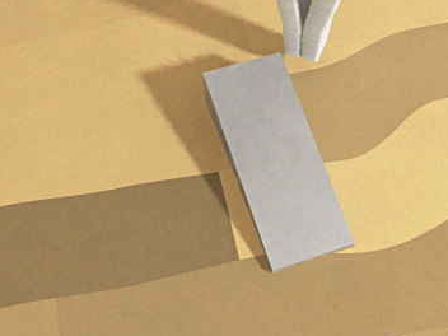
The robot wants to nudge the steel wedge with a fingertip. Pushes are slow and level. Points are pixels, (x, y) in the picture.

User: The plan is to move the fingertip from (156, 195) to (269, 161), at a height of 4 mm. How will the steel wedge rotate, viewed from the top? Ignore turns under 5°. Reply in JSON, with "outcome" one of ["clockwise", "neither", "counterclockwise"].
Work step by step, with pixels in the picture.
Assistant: In the picture, it goes mostly right.
The center of mass is at (267, 139).
The push's line passes below the center of mass.
Pushing right, below the center of mass, turns it counterclockwise.
Answer: {"outcome": "counterclockwise"}
